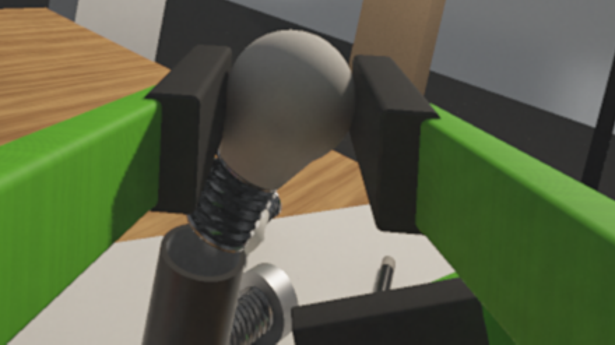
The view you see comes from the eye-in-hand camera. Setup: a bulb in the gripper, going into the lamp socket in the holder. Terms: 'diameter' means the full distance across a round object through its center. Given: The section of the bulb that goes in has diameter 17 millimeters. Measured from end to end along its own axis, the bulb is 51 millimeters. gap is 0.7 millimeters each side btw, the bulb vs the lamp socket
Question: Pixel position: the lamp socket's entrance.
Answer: (203, 250)
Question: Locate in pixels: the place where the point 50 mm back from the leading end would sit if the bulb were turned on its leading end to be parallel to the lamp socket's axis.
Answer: (256, 20)
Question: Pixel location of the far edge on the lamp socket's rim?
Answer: (208, 228)
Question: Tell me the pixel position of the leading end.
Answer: (214, 227)
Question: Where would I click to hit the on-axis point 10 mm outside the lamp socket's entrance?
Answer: (210, 212)
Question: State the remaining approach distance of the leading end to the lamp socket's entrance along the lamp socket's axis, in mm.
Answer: 11 mm
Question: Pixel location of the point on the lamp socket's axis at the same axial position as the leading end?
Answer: (211, 208)
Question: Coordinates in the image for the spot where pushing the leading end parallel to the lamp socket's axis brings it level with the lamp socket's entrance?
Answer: (206, 270)
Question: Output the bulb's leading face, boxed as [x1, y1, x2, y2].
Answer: [185, 204, 243, 252]
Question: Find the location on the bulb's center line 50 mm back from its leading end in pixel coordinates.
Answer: (321, 42)
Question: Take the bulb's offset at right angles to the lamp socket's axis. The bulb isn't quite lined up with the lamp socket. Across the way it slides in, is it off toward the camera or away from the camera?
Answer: toward
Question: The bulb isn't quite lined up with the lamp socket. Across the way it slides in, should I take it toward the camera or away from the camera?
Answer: away
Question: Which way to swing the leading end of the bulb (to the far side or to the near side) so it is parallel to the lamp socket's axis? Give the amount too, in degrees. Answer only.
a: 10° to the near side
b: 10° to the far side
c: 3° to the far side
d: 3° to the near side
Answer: c
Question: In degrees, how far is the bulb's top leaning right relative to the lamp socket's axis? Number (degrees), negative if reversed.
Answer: 18
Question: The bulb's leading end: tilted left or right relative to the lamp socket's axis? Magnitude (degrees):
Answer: Left, 18°
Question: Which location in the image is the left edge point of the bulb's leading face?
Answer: (186, 210)
